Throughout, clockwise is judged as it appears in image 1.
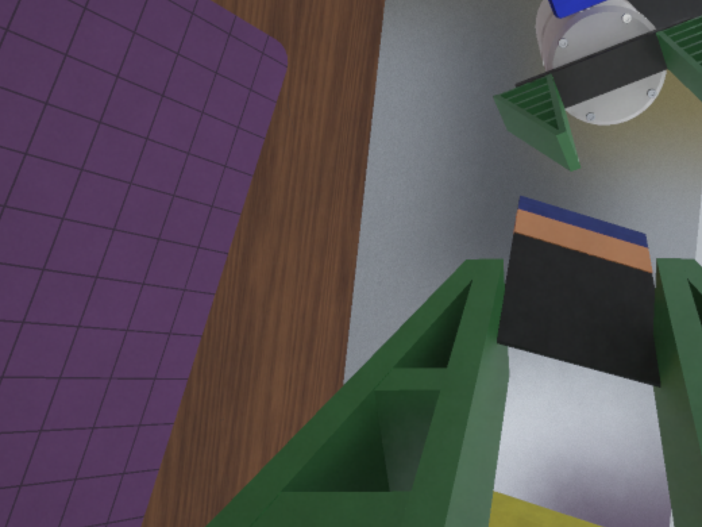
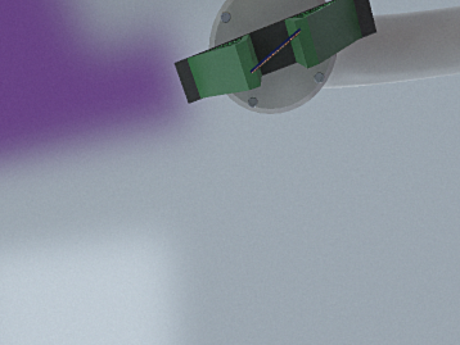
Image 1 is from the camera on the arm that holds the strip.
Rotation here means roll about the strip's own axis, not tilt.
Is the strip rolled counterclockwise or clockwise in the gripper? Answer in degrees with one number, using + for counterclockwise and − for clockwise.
-19.8
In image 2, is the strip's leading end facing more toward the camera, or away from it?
toward
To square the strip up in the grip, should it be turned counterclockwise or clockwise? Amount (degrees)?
19.8° counterclockwise
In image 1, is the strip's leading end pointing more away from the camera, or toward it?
away
